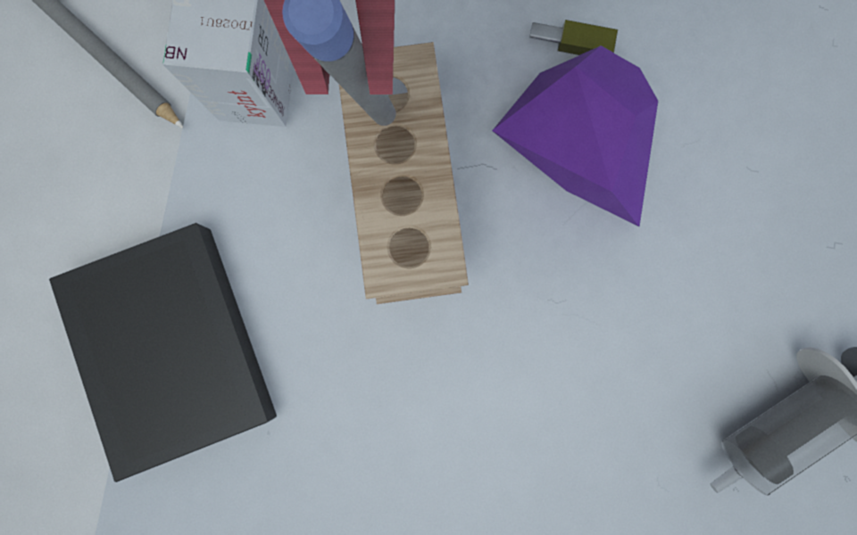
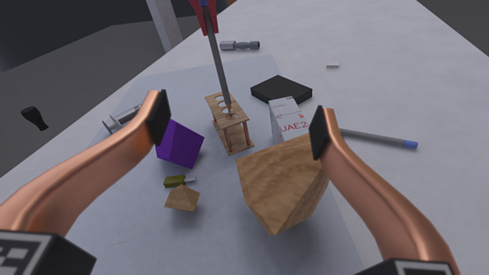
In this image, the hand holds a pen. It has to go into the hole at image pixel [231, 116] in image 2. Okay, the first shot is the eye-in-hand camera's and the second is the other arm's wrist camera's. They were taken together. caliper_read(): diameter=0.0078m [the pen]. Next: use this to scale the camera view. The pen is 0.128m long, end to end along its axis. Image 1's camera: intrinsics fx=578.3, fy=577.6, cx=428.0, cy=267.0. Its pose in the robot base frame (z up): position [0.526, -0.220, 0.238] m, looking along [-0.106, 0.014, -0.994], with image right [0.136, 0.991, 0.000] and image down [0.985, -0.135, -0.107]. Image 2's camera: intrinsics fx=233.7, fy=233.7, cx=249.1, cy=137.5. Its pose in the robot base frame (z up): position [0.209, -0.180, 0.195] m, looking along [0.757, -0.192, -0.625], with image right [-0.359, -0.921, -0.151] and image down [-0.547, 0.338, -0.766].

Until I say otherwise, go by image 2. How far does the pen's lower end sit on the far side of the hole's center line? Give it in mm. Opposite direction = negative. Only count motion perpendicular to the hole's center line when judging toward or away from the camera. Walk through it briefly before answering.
Image 2: bottom at (230, 112), hole at (231, 116)
Image 1: bottom at (386, 117), hole at (388, 93)
Let g be the gap along the axis, d the offset away from image 2's camera, and s the offset to the right in image 2
s ≈ 0.2 mm
In image 2 it looks 5.0 mm out along the axis: 0.84 g + 0.54 d = 5.0
In image 1 it looks -7.8 mm out along the axis: 0.39 g - 0.9 d + 0.19 s = -7.8
Solving: g = 0.3 mm, d = 8.8 mm
Final answer: 8.8
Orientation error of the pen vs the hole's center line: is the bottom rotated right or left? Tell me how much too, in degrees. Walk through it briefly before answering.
Bottom at (230, 112)
50 mm back along its center line: (220, 71)
If it were straight, that would be at (221, 74)
The difference has a component of 0.3 px left
At about 0.9 px/mm, that's 0.3 / 0.9 = 0.3 mm
Its upper end leans asin(0.3 / 50) = 0° that way
Final answer: 0 degrees
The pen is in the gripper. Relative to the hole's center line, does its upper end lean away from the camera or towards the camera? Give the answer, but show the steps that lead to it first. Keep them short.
If it were straight, the pen would be seen about 58° from end-on
It's seen about 73° from end-on
Its upper end leans 73 - 58 = 15° away from the camera, so its bottom points towards the camera
Final answer: away
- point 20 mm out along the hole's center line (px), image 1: (384, 67)
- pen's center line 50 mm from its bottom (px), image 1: (372, 97)
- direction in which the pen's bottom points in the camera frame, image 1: [0.00, -0.15, 0.99]
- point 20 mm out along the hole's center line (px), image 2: (228, 102)
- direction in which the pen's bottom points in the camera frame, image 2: [0.20, 0.89, 0.41]
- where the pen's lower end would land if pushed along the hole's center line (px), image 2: (230, 112)
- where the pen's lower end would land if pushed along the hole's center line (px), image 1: (386, 117)
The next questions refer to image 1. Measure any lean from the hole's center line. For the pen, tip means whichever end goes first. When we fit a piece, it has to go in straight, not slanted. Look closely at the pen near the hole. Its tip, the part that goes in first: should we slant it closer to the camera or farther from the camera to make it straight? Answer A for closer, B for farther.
A
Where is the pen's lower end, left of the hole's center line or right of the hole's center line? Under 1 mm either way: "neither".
left
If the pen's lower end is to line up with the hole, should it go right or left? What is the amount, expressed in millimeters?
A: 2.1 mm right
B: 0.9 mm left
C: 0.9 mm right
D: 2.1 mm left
A
